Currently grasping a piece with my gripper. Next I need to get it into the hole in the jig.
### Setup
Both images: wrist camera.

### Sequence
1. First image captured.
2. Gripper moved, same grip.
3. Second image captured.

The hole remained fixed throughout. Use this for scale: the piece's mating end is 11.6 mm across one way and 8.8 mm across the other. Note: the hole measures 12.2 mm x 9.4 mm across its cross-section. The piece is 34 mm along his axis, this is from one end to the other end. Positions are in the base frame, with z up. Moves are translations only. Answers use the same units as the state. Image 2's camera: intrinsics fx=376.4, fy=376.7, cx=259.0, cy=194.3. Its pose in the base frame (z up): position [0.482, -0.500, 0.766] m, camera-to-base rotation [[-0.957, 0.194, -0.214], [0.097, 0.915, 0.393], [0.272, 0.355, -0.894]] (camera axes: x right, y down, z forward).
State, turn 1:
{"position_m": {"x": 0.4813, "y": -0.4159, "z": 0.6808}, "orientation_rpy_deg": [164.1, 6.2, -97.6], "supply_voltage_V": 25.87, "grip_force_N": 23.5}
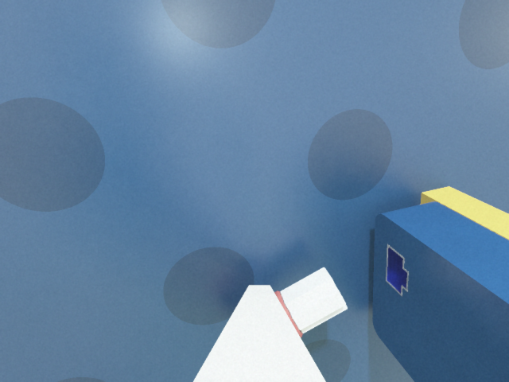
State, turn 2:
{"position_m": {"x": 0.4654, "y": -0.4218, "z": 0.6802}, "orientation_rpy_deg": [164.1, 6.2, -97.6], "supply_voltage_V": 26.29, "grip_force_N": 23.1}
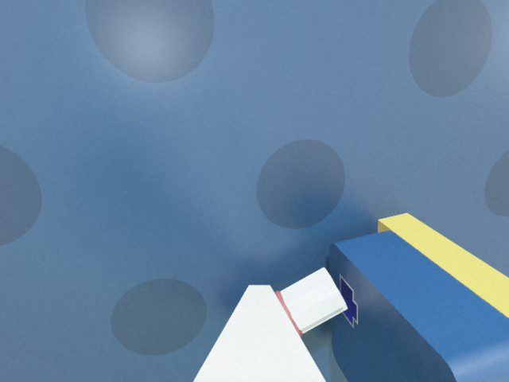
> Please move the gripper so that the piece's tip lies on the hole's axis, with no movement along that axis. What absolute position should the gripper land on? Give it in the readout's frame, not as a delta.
{"x": 0.4654, "y": -0.4174, "z": 0.6819}
